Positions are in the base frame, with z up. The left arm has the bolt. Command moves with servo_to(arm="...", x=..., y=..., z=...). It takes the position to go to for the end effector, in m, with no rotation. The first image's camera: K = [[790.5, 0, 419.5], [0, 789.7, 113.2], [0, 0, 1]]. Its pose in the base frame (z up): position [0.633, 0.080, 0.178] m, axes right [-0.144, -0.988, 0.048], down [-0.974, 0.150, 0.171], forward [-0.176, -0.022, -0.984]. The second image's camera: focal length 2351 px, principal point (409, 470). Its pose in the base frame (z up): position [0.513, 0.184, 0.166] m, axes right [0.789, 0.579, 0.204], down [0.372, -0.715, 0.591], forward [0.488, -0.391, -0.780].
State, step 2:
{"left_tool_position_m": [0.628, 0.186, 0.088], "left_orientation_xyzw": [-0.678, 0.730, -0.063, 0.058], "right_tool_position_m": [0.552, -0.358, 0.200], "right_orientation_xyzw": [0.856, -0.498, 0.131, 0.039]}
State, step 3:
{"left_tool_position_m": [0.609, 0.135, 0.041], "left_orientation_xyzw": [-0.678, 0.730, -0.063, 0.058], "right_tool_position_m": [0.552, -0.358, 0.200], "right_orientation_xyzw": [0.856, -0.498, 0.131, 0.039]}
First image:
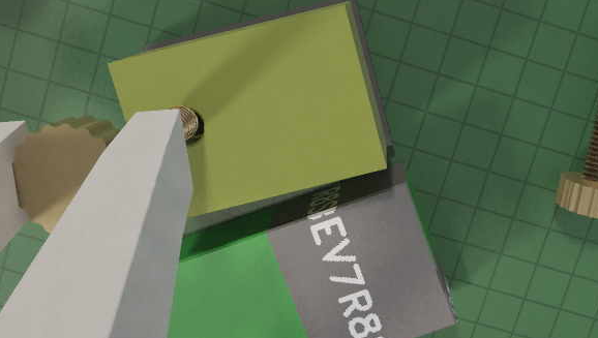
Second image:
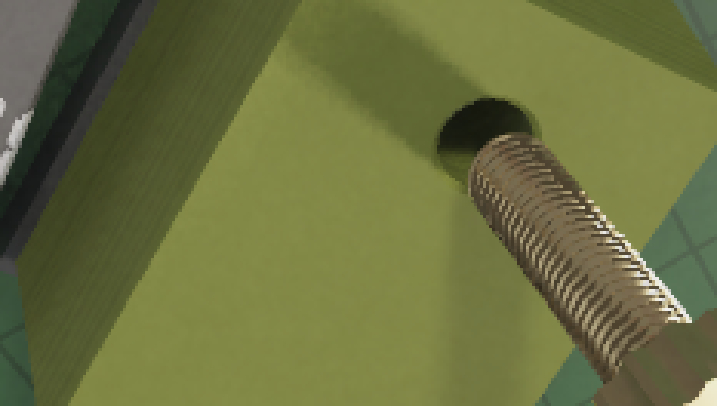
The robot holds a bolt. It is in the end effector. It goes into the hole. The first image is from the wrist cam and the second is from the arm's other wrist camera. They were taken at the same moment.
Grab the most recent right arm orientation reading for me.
[0.856, -0.498, 0.131, 0.039]
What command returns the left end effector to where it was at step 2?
servo_to(arm="left", x=0.628, y=0.186, z=0.088)
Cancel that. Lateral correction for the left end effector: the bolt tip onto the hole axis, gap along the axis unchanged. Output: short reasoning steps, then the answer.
Now at [0.609, 0.135, 0.041]
Move by [-0.002, 0.000, 0.000]
x: 0.609 - 0.002 = 0.607
y: 0.135 + 0.000 = 0.135
z: 0.041 + 0.000 = 0.041
So: servo_to(arm="left", x=0.607, y=0.135, z=0.041)
